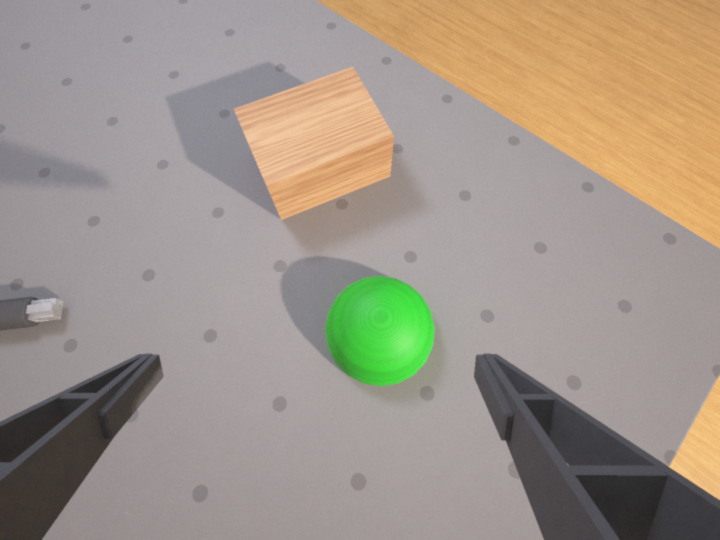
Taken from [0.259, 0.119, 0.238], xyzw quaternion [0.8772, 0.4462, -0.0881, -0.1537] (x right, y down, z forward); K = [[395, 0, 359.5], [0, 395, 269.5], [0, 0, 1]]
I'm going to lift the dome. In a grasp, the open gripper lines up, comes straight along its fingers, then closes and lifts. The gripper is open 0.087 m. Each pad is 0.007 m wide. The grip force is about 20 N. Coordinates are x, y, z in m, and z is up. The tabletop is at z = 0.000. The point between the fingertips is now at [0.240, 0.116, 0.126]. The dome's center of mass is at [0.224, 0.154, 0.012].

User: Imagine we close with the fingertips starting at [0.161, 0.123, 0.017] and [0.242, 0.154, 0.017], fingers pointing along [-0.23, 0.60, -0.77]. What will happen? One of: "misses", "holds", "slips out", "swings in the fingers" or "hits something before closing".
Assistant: hits something before closing
